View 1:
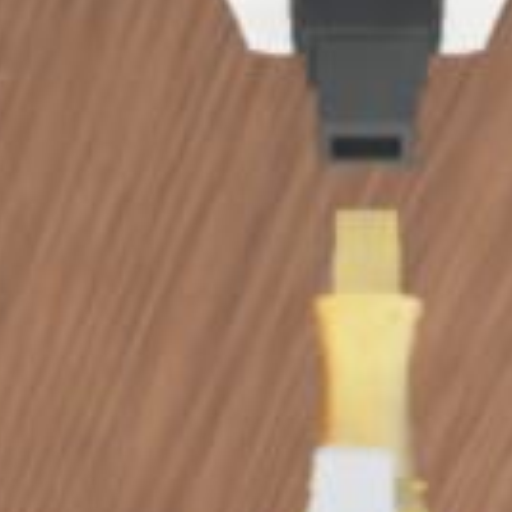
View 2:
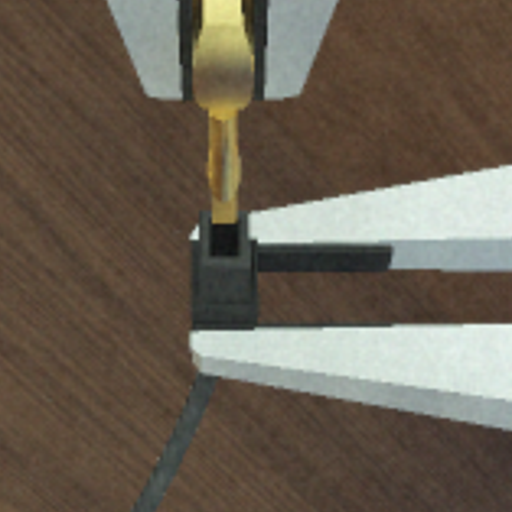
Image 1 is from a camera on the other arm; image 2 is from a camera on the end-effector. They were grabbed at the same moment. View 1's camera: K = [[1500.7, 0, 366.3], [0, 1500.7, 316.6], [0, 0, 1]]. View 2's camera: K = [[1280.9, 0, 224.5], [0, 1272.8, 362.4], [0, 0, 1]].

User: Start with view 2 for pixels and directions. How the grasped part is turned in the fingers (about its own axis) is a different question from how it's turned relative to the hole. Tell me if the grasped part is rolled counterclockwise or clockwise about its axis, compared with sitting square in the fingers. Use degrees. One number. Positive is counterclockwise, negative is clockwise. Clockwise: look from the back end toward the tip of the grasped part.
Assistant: 0
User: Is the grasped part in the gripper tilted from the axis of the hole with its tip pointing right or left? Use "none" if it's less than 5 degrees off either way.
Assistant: none
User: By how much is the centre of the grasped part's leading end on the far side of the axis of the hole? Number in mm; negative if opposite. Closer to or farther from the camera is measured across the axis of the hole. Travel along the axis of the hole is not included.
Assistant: 0.0
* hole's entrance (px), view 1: (366, 148)
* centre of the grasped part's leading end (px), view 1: (366, 217)
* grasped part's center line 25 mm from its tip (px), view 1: (366, 440)
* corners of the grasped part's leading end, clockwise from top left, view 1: (339, 209), (394, 209), (393, 226), (339, 225)
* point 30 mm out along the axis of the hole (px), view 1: (366, 405)
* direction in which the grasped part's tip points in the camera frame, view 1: [0.00, -0.89, 0.45]
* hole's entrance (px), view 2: (224, 237)
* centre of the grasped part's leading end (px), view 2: (224, 207)
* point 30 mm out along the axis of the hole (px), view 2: (223, 123)
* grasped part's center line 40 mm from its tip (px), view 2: (222, 34)
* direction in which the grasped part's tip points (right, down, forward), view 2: [0.00, 0.44, 0.90]
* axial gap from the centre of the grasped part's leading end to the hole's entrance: 8.6 mm
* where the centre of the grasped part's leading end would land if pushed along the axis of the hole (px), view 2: (224, 237)
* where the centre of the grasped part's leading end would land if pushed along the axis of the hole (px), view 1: (366, 148)
